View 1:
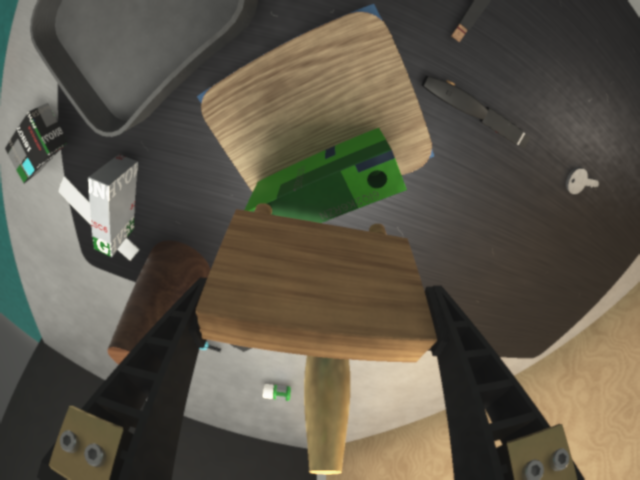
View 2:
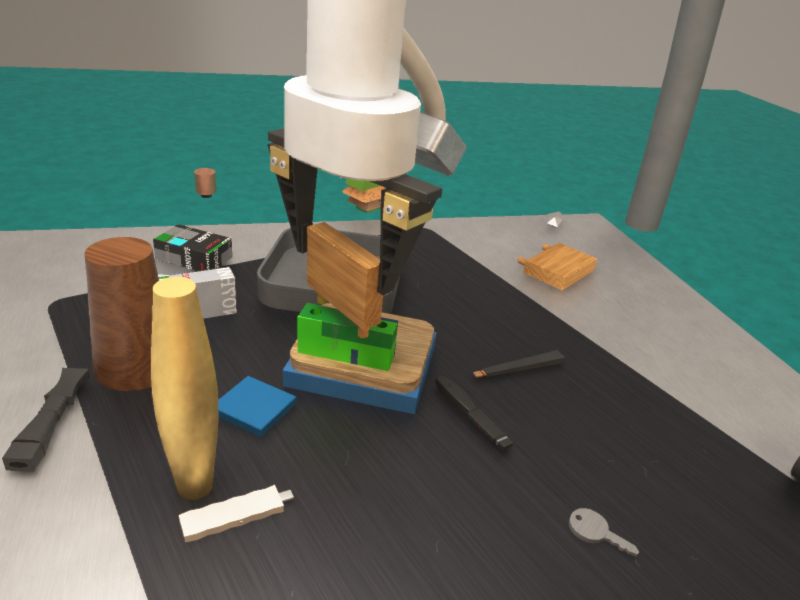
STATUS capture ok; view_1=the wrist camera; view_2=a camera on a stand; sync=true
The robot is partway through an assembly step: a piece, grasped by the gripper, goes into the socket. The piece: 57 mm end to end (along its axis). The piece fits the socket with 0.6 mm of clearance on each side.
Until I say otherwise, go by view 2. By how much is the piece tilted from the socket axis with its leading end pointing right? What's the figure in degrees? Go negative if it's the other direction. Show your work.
Leading end at (341, 318)
50 mm back along its center line: (344, 253)
If it were straight, that would be at (345, 252)
The difference has a component of 0.8 px left
At about 1.59 px/mm, that's 0.8 / 1.59 = 0.5 mm
Its back end leans asin(0.5 / 50) = 1° that way, so its leading end points right
So: +1

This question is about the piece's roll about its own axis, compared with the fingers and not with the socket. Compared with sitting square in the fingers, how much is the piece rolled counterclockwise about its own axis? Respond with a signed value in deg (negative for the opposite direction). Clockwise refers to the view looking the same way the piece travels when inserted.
-10

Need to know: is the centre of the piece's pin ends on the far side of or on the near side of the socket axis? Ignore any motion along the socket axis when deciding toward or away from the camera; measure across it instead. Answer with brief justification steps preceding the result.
View 2: leading end at (341, 318), socket at (348, 318)
View 1: leading end at (321, 219), socket at (322, 201)
Let g be the gap along the axis, d the offset away from view 2's camera, and s the offset to the right in view 2
s ≈ -4.5 mm
In view 2 it looks -0.3 mm out along the axis: 0.84 g + 0.55 d = -0.3
In view 1 it looks 7.1 mm out along the axis: 0.5 g - 0.64 d - 0.59 s = 7.1
Solving: g = 2.8 mm, d = -4.8 mm
So: Near side

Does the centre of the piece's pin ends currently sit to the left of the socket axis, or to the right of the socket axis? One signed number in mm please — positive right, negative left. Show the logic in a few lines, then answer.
Leading end at (341, 318), socket at (348, 318)
Gap along the axis ≈ 2.9 mm
Pushed straight in, it lands at (341, 321)
Its miss has a component of 6.6 px left
Scale that way ≈ 1.48 px/mm
Offset = 6.6 / 1.48 = 4.5 mm
So: -4.5

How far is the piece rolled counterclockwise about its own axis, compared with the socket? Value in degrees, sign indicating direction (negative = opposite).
-38

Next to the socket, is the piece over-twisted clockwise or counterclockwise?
clockwise

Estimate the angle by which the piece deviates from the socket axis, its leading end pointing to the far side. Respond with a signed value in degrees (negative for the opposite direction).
+2

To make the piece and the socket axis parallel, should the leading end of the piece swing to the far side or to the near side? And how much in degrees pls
Near side, 2 degrees

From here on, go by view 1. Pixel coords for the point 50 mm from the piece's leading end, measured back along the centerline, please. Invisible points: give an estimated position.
(319, 324)

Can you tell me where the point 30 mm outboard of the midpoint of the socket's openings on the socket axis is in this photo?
(320, 249)

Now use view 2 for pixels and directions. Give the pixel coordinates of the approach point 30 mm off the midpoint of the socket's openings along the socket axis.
(350, 280)

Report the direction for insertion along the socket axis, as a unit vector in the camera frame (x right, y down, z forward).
[-0.09, 0.85, 0.51]

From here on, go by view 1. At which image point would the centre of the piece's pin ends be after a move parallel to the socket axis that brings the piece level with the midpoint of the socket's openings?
(321, 215)
